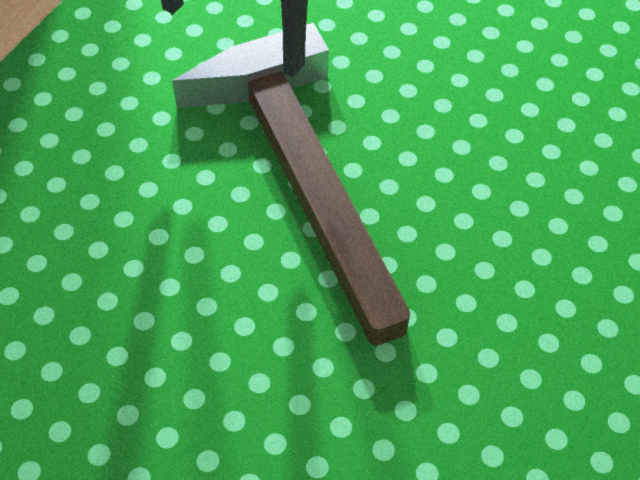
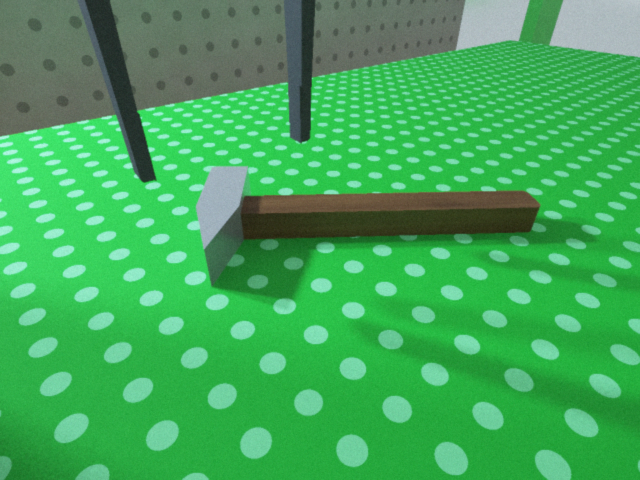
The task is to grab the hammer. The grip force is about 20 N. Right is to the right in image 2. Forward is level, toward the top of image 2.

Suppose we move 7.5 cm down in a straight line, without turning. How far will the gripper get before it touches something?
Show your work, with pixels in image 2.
Path of the gripper's tip: [230, 156] to [245, 264]
Height above the table: 6.0 cm to -1.5 cm
After 4.2 cm, a finger hits the hammer at [302, 205].
Answer: About 4.2 cm
